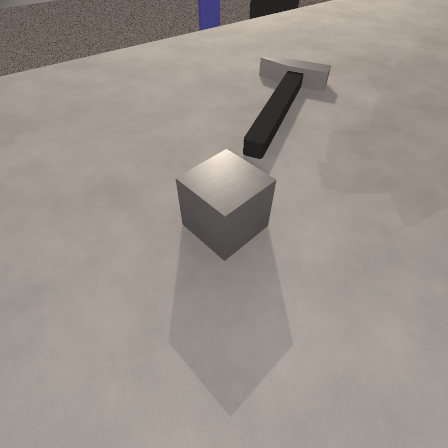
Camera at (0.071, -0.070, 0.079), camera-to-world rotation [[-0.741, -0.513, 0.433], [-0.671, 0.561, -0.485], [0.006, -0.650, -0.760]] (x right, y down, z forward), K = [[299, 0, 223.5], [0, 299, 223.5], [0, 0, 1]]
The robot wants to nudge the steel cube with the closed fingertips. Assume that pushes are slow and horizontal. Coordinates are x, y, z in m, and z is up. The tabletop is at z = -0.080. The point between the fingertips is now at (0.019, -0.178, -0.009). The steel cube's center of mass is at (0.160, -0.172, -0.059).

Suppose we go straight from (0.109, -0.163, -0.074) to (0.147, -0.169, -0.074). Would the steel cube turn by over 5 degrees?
No.
